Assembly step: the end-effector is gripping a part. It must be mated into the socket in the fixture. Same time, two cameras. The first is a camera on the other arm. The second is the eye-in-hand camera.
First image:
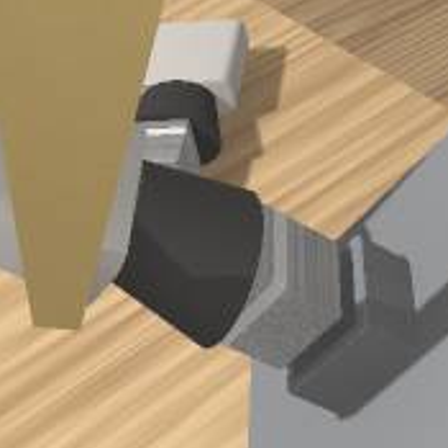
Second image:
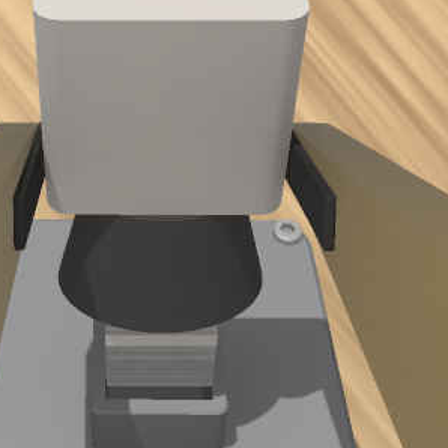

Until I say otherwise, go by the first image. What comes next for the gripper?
It's lined up and straight, so push it straight in.
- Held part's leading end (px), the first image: (311,306)
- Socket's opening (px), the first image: (323,312)
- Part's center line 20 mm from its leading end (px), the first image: (223,264)
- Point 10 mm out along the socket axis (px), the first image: (281,291)
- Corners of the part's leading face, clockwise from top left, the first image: (284,297), (338,246), (341,316), (283,367)
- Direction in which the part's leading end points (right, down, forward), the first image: [0.77, 0.44, 0.46]
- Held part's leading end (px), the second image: (157,342)
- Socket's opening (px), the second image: (157,351)
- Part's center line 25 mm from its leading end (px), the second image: (160,253)
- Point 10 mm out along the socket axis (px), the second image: (158,318)
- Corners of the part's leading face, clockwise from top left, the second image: (110,302), (202,302), (209,386), (109,386)
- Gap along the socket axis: 3 mm
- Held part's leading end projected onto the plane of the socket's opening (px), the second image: (157,351)
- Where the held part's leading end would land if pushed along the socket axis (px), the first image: (323,312)
